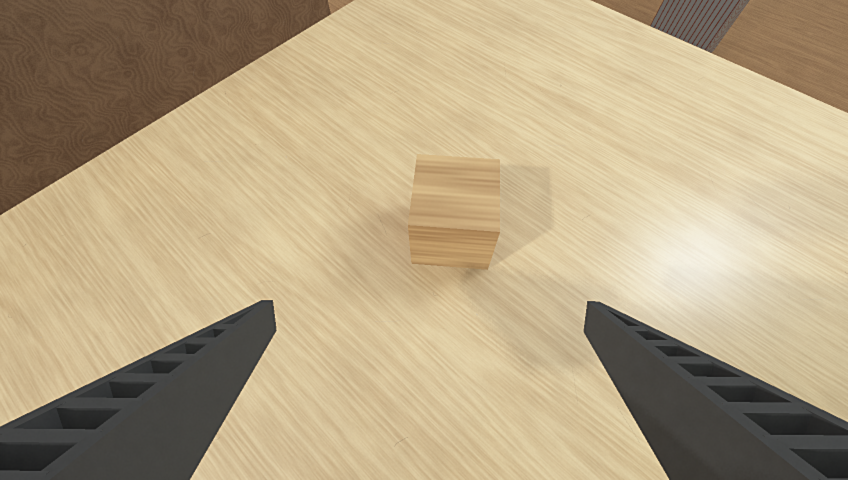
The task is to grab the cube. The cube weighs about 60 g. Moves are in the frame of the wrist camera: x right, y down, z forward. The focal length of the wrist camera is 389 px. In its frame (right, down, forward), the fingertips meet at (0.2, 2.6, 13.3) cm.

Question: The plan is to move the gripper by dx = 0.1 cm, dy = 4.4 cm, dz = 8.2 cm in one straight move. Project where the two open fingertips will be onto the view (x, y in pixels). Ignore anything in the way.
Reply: (333, 366) and (525, 367)

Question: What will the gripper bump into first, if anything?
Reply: The table

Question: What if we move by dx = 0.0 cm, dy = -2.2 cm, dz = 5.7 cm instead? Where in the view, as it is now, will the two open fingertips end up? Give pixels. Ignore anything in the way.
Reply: (319, 247) and (536, 247)

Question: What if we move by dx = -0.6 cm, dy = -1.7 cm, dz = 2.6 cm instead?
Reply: (284, 261) and (543, 262)

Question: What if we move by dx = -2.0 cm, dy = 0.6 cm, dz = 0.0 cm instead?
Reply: (217, 331) and (527, 333)

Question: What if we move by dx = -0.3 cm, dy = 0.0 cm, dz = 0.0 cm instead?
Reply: (267, 315) and (577, 316)

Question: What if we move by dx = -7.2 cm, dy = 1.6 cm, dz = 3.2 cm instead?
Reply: (135, 338) and (383, 339)

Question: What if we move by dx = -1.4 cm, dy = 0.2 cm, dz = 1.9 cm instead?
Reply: (257, 311) and (527, 312)

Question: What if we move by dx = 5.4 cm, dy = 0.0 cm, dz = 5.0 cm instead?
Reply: (428, 294) and (654, 295)
